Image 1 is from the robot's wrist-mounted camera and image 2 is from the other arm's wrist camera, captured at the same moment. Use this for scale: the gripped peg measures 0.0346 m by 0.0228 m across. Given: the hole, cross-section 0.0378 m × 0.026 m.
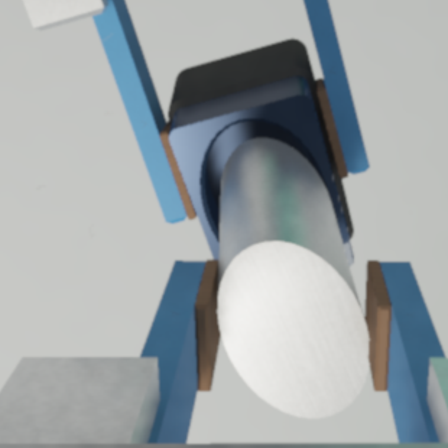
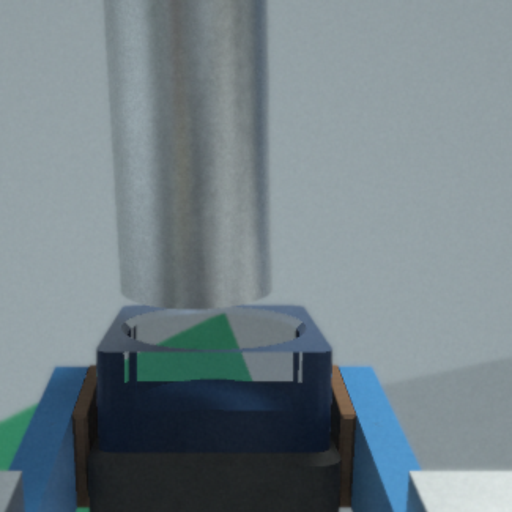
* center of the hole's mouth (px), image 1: [266, 202]
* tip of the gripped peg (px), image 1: [278, 212]
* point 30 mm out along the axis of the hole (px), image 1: [268, 266]
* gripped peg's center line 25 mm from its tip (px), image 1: [285, 260]
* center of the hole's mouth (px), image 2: [213, 325]
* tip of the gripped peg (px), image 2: [196, 287]
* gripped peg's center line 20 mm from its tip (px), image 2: [190, 151]
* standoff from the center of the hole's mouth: 5.7 mm
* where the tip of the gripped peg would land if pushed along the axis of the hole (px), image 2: [196, 324]
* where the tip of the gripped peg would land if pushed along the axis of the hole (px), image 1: [278, 201]

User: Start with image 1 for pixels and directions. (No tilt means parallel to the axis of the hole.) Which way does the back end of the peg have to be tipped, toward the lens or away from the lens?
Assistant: Away from the lens

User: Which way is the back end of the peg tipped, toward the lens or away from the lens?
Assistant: Toward the lens

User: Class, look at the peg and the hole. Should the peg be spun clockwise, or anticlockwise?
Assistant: clockwise

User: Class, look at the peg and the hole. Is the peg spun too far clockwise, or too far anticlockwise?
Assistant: anticlockwise

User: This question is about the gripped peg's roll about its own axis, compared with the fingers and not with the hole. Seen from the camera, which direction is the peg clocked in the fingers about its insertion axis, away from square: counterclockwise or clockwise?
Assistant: counterclockwise

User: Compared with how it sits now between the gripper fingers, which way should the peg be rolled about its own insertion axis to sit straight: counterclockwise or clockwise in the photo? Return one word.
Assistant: clockwise

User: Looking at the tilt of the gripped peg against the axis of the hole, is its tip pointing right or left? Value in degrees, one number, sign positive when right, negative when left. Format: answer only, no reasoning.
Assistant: -1.3

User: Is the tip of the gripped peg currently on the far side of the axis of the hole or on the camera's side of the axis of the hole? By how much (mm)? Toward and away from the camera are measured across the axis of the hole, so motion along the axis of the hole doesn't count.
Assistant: 0.1 mm to the camera's side

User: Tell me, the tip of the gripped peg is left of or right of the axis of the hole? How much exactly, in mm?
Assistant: 2.7 mm right

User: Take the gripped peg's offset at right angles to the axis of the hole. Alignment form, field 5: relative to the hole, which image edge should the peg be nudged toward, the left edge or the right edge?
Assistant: Left edge

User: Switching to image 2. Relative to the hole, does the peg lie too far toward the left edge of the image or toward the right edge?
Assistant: It lies too far toward the left edge.

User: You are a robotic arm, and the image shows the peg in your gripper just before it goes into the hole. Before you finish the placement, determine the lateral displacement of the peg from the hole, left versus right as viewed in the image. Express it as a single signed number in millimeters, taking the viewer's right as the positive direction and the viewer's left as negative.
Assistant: -2.6 mm
